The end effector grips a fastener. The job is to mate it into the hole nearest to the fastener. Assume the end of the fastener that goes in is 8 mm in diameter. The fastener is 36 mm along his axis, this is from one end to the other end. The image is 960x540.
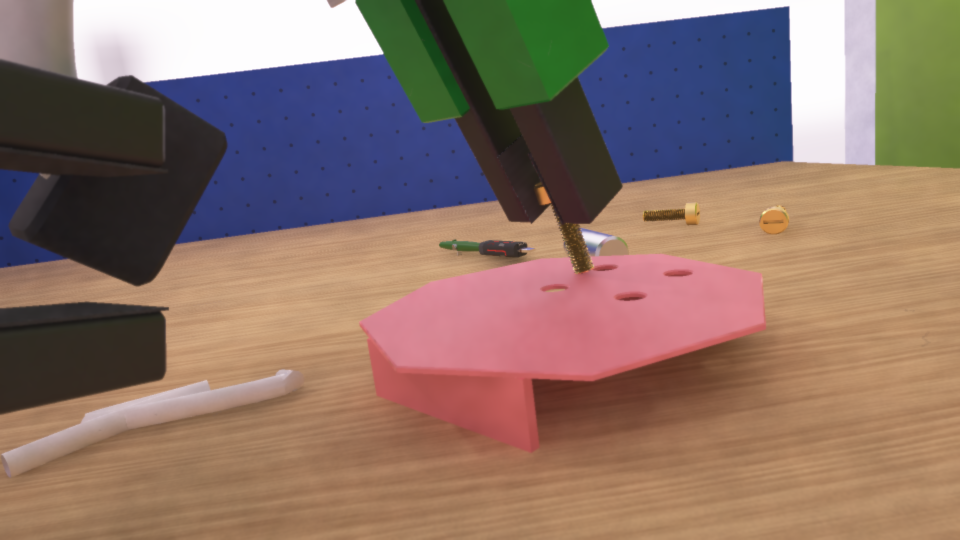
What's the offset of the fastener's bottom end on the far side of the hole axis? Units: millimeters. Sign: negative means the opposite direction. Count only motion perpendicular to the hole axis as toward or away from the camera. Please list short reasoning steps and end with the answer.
Bottom at (584, 270), hole at (604, 267)
Gap along the axis ≈ 1.0 mm
Pushed straight in, it lands at (584, 272)
Its miss has a component of 3.4 px toward the camera
Scale that way ≈ 0.6 px/mm
Offset = 3.4 / 0.6 = 5.7 mm
Answer: -5.7

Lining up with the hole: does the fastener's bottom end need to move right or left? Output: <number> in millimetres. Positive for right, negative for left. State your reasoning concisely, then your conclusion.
Bottom at (584, 270), hole at (604, 267)
Gap along the axis ≈ 1.0 mm
Pushed straight in, it lands at (584, 272)
Its miss has a component of 20.6 px left
Scale that way ≈ 2.68 px/mm
Offset = 20.6 / 2.68 = 7.7 mm
Answer: 7.7

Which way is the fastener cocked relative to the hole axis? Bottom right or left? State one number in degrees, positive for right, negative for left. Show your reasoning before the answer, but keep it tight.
Bottom at (584, 270)
10 mm back along its center line: (575, 245)
If it were straight, that would be at (581, 244)
The difference has a component of 6.2 px left
At about 2.72 px/mm, that's 6.2 / 2.72 = 2.3 mm
Its upper end leans asin(2.3 / 10) = 13° that way, so its bottom points right
Answer: 13

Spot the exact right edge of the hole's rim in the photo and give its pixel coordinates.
(617, 266)

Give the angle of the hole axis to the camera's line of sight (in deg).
77

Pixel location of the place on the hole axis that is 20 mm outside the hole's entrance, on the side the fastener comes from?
(600, 215)

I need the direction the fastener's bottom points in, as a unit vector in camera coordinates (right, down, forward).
[0.35, 0.92, 0.19]

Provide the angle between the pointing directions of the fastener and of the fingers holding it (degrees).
19

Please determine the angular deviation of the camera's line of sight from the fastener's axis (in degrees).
76

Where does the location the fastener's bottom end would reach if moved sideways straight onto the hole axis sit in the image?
(604, 265)

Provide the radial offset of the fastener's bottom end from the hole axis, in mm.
9.6
